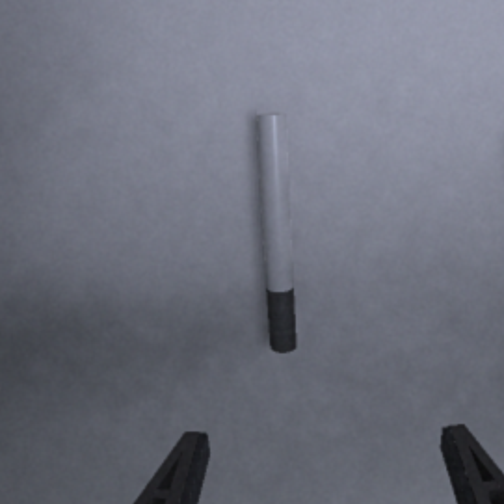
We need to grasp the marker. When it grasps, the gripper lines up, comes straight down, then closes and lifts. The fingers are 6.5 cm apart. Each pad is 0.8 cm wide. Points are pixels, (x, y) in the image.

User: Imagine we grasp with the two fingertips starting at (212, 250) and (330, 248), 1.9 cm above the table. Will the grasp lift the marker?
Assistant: No
